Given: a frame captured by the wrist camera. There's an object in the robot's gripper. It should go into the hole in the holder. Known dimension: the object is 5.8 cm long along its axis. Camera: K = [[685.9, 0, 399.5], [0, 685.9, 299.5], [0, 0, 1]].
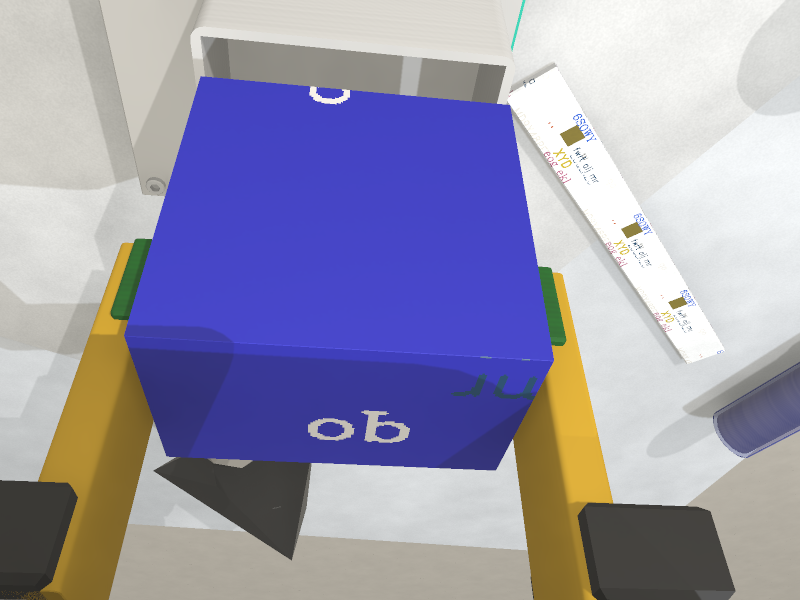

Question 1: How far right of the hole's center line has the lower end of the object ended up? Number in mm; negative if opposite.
+0.8

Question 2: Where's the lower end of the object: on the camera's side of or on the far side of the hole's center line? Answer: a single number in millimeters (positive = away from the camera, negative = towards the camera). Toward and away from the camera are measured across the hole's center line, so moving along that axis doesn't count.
+2.3

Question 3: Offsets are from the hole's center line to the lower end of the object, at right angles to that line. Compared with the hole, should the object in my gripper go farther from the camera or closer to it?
It should go closer to the camera.

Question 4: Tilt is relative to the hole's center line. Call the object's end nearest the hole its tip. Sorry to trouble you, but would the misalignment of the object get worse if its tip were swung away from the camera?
No

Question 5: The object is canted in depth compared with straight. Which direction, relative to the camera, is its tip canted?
Toward the camera

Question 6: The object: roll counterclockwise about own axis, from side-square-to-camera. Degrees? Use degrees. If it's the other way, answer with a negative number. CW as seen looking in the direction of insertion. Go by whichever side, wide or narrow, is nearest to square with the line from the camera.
-1

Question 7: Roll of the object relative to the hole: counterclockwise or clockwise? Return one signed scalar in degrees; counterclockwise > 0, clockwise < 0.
0
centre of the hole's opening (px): (350, 131)
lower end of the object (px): (352, 165)
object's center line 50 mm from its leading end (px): (341, 372)
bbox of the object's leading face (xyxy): [200, 75, 510, 235]
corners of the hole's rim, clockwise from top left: (200, 35), (506, 66), (470, 207), (217, 187)
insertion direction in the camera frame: [-0.01, -0.76, 0.65]
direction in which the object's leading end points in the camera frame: [-0.01, -0.79, 0.62]
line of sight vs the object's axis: 41°
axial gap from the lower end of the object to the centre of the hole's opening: 8.1 mm
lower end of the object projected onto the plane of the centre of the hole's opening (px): (354, 140)
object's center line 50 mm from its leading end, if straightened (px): (342, 365)
